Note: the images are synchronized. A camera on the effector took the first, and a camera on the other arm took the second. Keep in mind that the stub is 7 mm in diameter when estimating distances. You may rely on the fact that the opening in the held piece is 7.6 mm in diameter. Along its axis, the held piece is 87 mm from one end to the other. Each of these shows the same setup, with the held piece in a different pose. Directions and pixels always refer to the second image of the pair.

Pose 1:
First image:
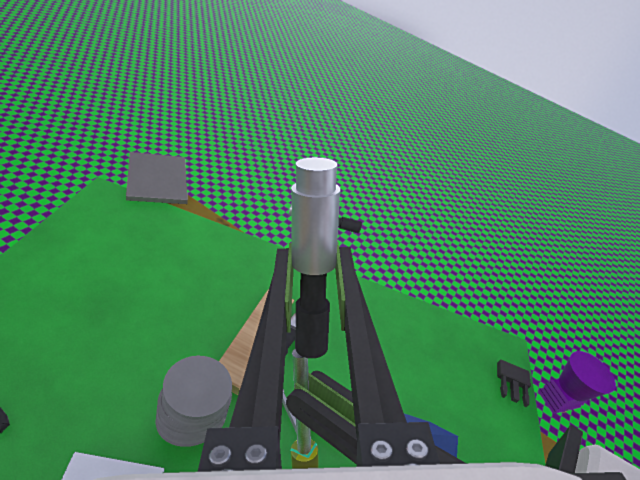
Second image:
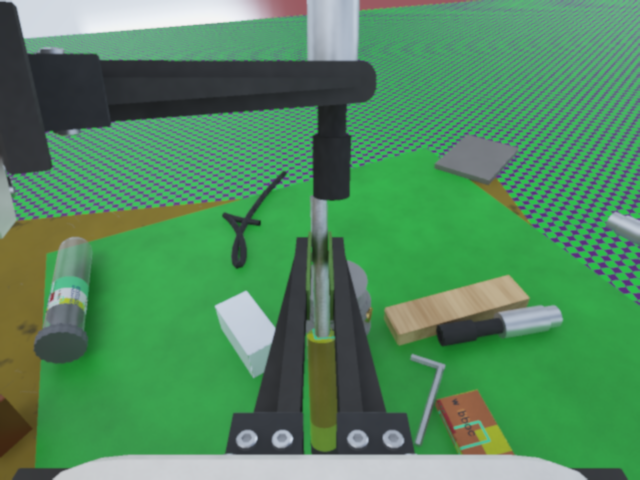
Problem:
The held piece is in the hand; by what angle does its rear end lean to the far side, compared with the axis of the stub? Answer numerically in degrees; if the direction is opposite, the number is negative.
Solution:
-2

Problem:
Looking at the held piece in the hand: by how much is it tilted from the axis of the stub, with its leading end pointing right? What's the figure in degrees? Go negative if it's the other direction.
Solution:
-2

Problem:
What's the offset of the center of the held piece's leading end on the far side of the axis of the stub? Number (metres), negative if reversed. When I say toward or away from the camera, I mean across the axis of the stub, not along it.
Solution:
-0.0027

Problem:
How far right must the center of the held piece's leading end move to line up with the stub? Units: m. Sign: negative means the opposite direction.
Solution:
-0.0052
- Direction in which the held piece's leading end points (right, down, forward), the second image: [0.00, 0.94, 0.34]

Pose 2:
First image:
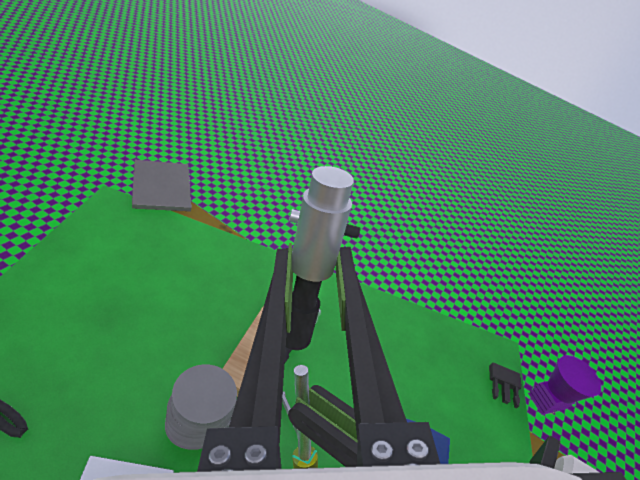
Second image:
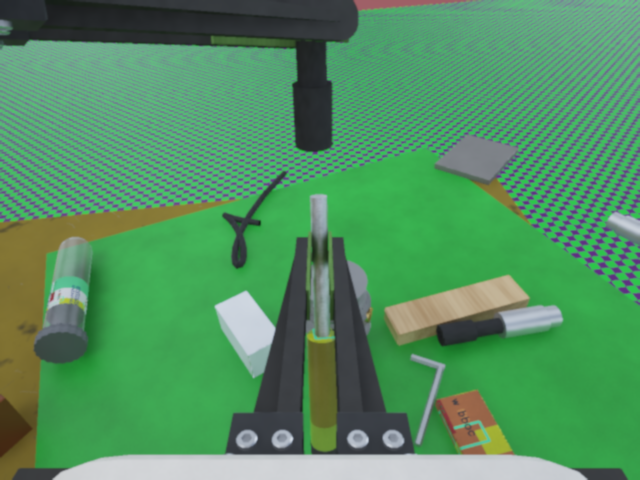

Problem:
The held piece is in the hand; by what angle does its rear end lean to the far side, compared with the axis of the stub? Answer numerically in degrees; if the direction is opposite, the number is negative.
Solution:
-14

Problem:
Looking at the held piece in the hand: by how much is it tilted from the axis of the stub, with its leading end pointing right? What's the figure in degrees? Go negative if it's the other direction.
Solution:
0

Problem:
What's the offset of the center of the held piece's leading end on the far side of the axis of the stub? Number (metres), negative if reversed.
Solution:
0.0016

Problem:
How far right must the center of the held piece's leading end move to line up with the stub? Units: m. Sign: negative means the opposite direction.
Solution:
0.0012
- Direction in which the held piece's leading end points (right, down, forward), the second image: [0.02, 0.85, 0.53]

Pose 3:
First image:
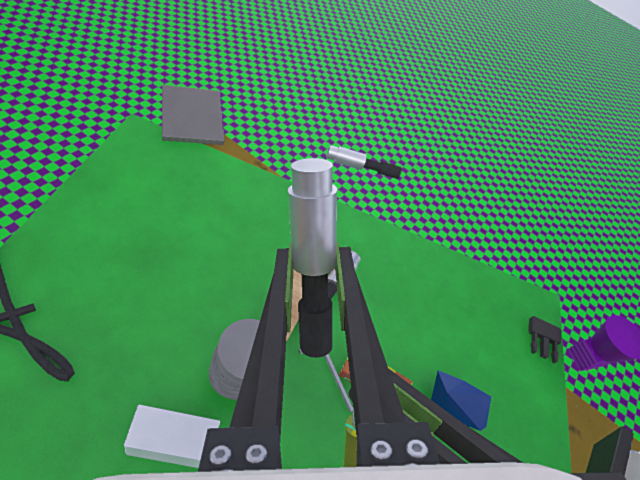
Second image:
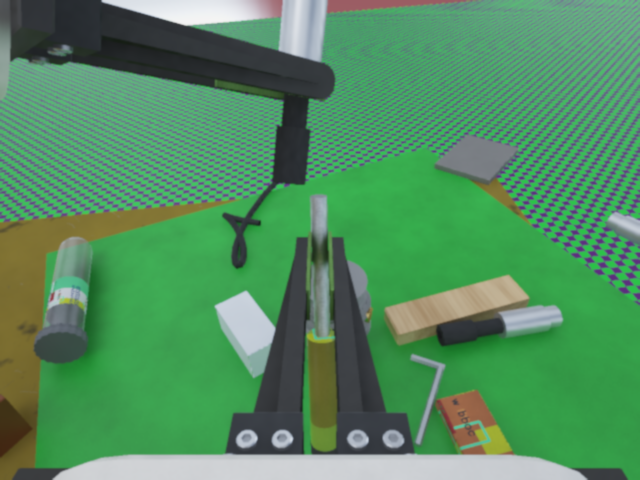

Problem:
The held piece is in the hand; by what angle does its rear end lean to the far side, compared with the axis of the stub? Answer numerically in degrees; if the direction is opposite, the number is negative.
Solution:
6

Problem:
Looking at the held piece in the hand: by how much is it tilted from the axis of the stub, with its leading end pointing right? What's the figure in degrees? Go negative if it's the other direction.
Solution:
-8

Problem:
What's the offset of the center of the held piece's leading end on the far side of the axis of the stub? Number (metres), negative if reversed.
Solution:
0.0189

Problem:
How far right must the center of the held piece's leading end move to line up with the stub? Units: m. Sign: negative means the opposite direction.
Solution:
0.0126
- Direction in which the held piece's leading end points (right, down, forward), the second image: [-0.11, 0.98, 0.19]

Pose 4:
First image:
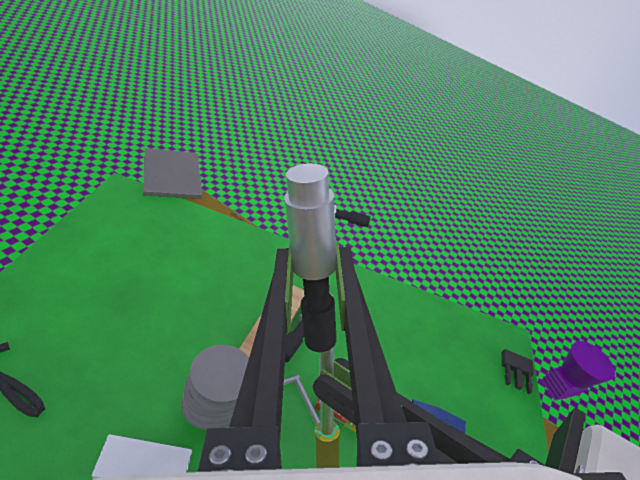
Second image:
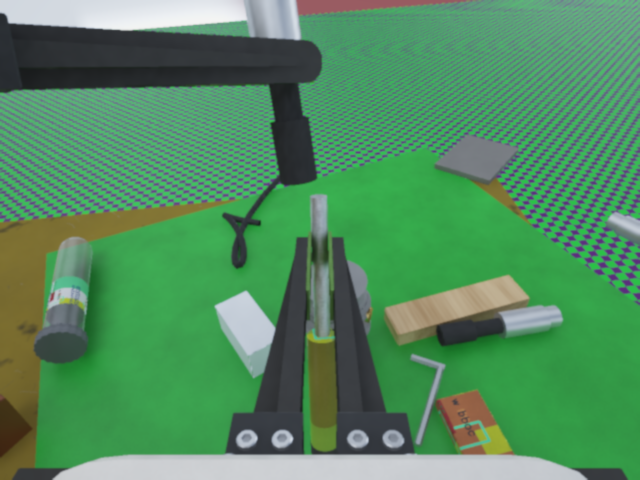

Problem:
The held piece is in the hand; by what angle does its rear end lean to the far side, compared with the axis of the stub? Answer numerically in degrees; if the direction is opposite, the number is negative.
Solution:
-2

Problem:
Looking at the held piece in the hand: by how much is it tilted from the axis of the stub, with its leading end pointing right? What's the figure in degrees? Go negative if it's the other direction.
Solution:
7

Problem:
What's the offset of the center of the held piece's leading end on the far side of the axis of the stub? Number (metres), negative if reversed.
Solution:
-0.0018

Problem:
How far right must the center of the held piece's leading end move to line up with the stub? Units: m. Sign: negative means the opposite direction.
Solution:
0.0076
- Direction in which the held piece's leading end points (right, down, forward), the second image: [0.14, 0.93, 0.33]

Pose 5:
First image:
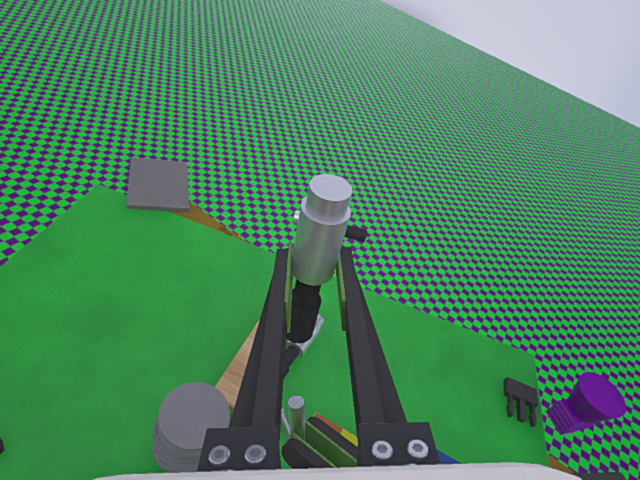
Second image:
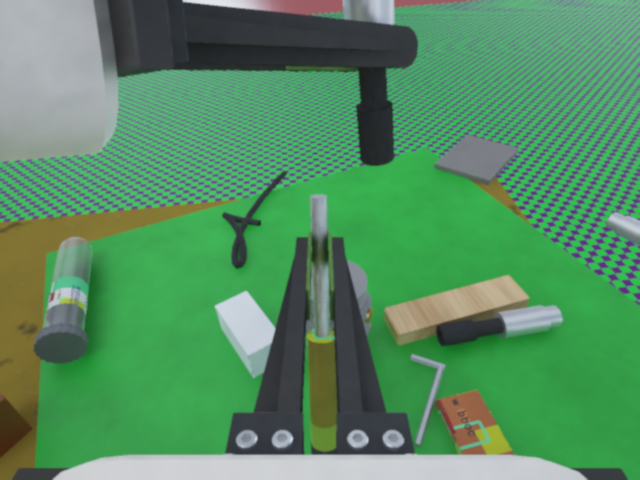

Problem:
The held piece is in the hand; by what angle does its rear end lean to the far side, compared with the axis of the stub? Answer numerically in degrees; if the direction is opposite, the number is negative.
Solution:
-18

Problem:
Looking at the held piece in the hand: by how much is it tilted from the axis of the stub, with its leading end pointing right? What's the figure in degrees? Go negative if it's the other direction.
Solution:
5

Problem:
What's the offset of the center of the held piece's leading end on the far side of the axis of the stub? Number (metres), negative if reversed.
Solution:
0.0207

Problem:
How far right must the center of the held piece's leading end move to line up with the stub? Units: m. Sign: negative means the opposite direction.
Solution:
-0.0251
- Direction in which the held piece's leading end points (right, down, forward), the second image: [0.12, 0.81, 0.57]

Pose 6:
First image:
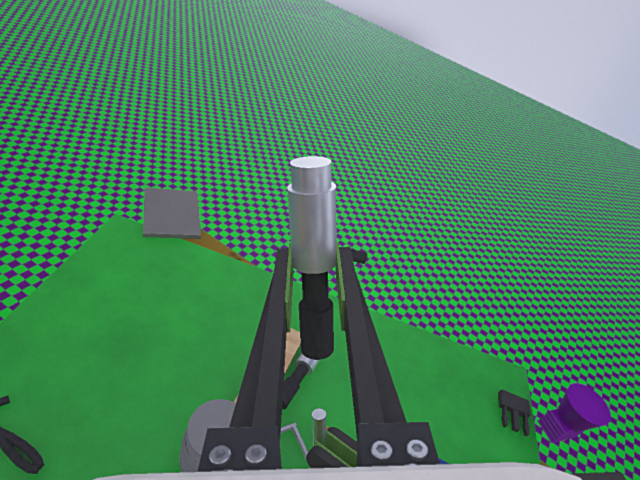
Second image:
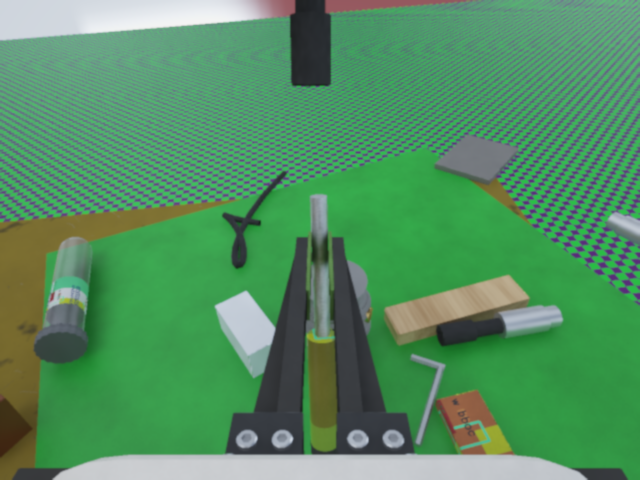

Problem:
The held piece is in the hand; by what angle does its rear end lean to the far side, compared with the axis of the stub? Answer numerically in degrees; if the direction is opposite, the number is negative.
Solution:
1

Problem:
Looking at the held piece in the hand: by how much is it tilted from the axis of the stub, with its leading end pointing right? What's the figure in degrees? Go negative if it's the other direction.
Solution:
-1

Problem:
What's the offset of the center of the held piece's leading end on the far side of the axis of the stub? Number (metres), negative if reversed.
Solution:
-0.0014

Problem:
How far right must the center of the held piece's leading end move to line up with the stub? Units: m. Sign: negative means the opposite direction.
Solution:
0.0017
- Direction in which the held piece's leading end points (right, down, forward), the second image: [0.01, 0.96, 0.28]
